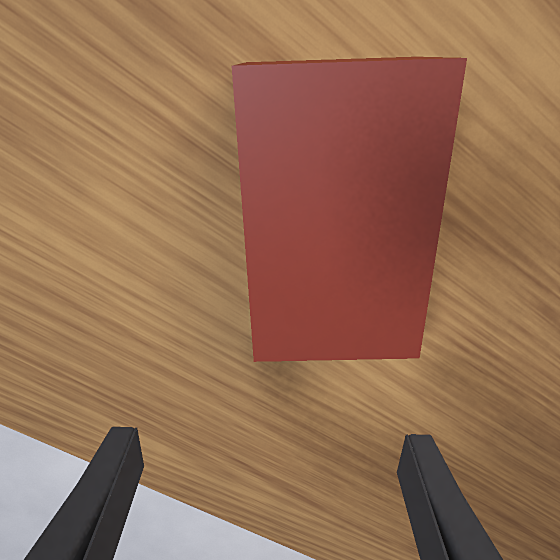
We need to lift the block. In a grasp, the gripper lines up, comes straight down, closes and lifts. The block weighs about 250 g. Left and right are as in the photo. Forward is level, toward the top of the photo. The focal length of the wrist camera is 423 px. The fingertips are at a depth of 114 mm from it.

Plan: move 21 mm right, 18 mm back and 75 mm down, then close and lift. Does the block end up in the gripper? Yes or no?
No

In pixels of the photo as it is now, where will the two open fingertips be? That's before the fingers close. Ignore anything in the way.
(244, 336) and (401, 341)

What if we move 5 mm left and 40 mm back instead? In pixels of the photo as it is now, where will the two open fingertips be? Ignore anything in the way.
(144, 536) and (366, 541)

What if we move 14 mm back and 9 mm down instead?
(157, 453) and (387, 459)
